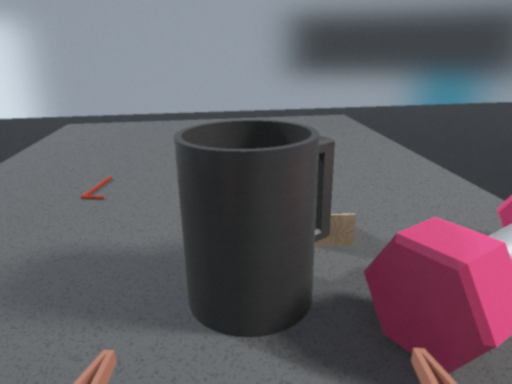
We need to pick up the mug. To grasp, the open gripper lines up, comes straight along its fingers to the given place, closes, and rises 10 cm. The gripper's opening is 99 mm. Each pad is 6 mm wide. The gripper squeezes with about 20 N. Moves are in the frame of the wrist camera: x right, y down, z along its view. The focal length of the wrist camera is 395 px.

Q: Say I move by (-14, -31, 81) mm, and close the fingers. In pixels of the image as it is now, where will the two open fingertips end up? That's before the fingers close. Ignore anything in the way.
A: (142, 235) and (326, 234)

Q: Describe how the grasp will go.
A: It's held firmly, and lifts cleanly.
